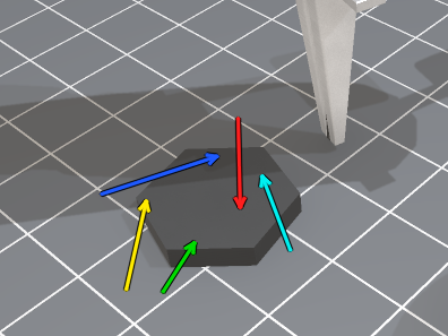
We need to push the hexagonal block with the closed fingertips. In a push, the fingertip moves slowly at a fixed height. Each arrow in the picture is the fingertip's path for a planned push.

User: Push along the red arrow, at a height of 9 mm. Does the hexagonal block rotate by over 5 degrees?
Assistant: Yes.
